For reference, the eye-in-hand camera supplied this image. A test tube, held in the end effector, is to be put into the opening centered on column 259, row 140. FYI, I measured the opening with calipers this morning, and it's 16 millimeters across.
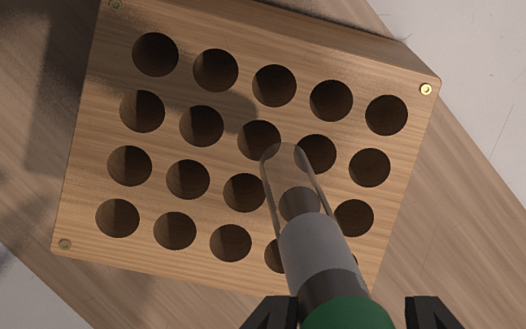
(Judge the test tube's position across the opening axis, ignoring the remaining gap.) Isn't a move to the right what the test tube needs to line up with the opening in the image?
No
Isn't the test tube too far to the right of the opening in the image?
Yes
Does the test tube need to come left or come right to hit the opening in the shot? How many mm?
Left, 8.3 mm
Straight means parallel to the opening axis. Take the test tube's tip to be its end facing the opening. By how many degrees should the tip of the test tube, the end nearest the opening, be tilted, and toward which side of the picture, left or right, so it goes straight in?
7° to the right
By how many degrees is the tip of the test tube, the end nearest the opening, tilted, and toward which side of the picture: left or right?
7° to the left
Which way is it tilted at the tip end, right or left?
left
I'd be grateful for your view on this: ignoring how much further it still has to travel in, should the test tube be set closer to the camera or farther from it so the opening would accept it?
farther
